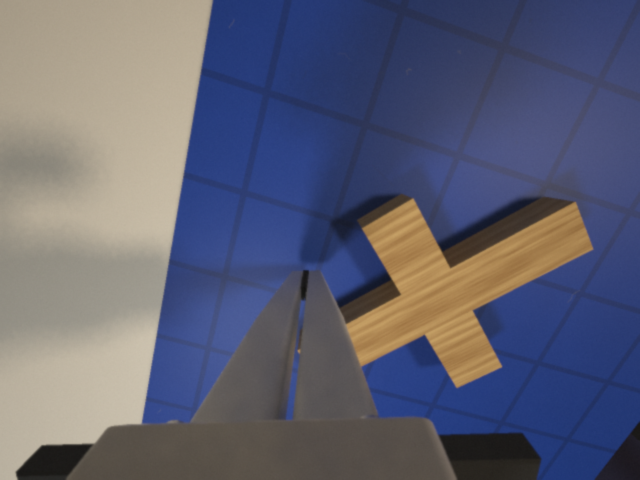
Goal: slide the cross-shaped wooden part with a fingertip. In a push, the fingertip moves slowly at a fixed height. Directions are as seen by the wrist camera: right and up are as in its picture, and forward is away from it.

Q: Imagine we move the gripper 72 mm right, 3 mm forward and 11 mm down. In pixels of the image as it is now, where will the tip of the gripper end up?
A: [434, 295]

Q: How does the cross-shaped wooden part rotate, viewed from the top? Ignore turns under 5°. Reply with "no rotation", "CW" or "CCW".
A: no rotation
